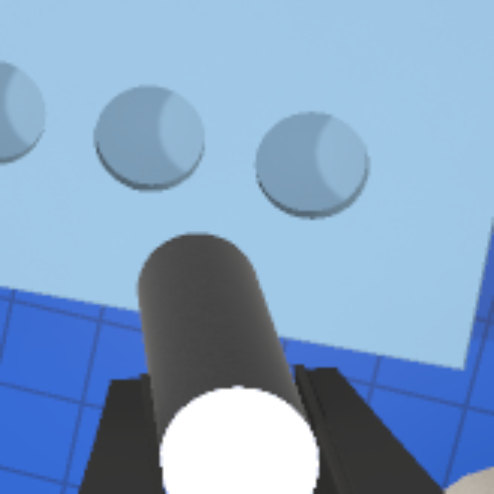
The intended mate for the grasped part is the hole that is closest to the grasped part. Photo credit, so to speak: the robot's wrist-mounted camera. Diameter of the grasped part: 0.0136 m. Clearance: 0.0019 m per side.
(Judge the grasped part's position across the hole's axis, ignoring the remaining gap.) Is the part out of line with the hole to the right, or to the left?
right

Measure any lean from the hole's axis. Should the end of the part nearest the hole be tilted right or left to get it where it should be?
right

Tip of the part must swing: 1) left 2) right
2

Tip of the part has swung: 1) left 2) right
1

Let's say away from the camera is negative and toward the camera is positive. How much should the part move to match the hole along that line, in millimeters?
-3.0 mm

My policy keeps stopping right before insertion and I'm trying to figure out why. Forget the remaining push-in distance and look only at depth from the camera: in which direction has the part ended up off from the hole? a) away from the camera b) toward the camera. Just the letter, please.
b

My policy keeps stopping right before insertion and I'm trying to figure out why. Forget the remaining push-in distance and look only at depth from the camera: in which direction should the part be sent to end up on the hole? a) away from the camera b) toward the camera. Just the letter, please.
a
